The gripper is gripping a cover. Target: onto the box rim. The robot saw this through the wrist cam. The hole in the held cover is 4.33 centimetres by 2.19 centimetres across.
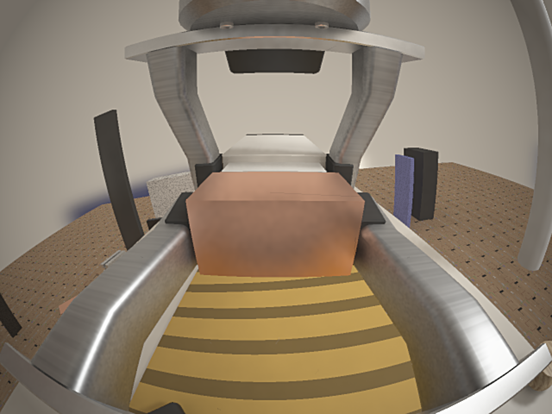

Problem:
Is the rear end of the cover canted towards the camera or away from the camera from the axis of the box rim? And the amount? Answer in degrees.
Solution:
0.0°

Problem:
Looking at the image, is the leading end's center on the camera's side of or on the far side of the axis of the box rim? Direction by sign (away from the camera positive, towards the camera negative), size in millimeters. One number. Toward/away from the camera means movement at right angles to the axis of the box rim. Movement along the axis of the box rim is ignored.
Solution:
0

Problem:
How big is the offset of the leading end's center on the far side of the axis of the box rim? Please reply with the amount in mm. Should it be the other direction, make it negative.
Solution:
0

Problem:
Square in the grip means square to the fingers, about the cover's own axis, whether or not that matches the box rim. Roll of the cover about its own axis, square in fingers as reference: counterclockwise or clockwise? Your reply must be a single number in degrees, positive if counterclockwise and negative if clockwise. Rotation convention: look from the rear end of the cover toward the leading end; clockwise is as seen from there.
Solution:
0.0
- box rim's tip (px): x=273, y=195
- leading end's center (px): x=275, y=202
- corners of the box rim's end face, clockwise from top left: x=221, y=171, x=326, y=171, x=322, y=218, x=225, y=217
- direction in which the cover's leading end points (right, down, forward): [0.00, -0.40, 0.92]
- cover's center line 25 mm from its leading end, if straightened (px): x=275, y=237
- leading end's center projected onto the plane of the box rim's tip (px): x=275, y=195
